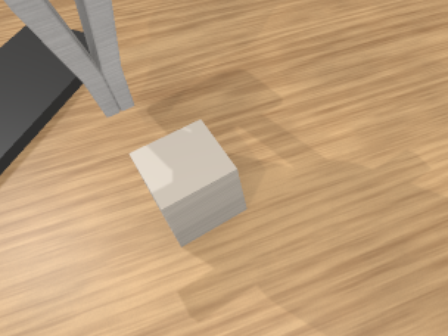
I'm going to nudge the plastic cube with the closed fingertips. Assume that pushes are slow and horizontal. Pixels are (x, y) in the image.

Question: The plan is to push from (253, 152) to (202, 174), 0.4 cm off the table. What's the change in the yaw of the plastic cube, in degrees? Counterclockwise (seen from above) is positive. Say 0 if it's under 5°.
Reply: 11

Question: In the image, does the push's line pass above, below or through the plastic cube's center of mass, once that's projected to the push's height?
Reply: Above it

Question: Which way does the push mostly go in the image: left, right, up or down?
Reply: left
